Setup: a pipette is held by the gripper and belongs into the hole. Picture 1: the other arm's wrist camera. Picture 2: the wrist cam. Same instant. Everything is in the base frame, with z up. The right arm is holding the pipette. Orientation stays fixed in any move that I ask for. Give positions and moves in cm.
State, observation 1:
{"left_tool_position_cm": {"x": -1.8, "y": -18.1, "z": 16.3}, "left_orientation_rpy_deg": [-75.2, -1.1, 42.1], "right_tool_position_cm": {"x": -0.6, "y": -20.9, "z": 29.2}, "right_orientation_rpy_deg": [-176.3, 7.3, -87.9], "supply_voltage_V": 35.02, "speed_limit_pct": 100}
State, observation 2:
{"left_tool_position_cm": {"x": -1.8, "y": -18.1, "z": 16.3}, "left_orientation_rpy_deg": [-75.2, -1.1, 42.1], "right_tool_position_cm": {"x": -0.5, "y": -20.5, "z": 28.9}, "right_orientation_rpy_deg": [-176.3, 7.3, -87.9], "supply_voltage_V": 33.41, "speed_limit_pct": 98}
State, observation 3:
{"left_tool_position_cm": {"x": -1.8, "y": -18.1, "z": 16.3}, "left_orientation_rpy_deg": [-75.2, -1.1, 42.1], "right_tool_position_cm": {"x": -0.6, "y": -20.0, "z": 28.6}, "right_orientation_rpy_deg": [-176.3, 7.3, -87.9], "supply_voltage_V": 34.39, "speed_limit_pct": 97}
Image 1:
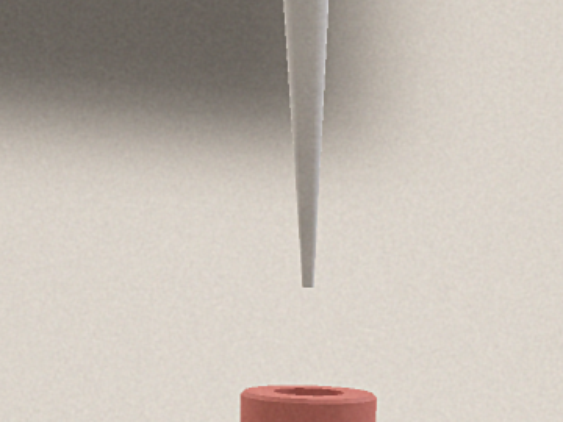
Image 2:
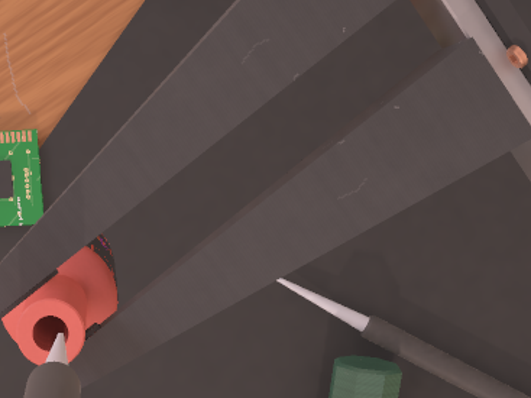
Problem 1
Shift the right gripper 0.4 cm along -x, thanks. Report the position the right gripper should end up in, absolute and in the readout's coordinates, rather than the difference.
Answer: {"x": -1.0, "y": -20.0, "z": 28.6}
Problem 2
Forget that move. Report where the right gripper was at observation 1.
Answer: {"x": -0.6, "y": -20.9, "z": 29.2}
